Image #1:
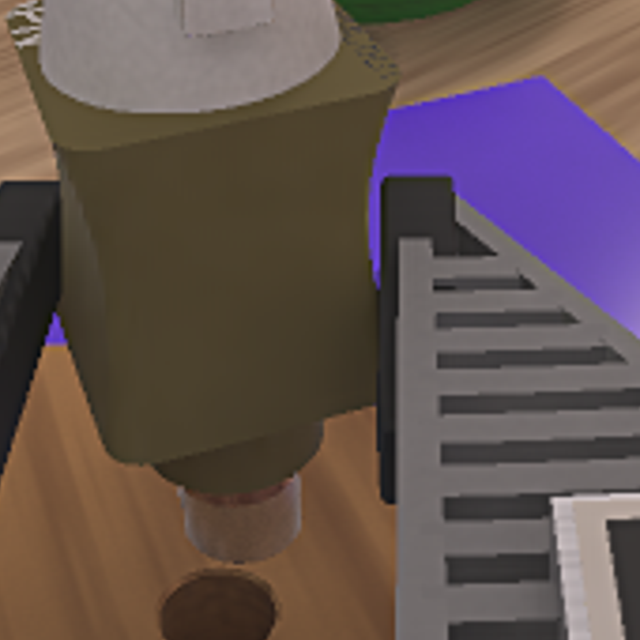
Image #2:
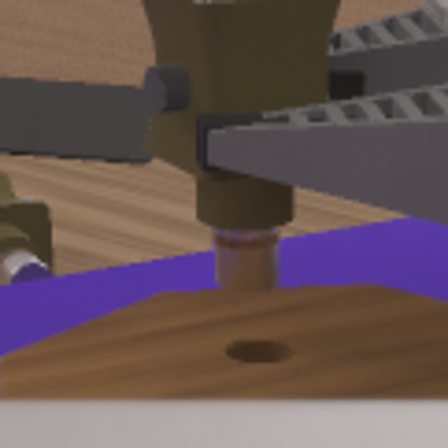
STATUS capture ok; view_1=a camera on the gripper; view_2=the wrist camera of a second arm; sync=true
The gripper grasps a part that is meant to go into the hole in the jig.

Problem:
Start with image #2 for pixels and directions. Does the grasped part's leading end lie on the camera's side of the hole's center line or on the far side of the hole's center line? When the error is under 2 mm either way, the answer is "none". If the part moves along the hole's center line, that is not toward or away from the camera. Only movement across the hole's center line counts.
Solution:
far side
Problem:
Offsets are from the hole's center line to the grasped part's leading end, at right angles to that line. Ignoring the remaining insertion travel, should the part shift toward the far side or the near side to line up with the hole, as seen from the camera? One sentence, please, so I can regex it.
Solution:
It should shift toward the near side.
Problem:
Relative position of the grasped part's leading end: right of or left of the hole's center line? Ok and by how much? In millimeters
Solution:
left, 2.1 mm
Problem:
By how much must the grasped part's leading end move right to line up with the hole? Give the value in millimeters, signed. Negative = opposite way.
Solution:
2.1
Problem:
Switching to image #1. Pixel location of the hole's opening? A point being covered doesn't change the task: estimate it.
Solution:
x=216, y=613
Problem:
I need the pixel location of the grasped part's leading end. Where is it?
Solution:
x=243, y=524
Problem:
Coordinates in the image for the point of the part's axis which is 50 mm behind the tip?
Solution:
x=186, y=9
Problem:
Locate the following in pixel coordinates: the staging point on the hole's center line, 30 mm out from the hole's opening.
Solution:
x=177, y=369
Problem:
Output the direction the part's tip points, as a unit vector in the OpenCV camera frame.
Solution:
[0.01, 0.91, 0.42]
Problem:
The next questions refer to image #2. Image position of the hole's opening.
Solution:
x=261, y=350
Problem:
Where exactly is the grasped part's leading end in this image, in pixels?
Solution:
x=247, y=282
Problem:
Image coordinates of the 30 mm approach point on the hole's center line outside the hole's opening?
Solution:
x=258, y=171
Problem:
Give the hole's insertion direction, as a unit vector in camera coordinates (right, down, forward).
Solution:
[-0.04, 0.88, 0.46]
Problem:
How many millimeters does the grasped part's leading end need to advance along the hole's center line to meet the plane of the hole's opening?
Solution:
10.5 mm
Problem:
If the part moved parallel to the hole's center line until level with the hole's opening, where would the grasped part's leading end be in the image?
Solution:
x=248, y=343
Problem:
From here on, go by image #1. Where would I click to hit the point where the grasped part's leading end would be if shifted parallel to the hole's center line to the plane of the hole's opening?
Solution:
x=254, y=600
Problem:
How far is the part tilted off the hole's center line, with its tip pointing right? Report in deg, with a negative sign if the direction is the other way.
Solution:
0
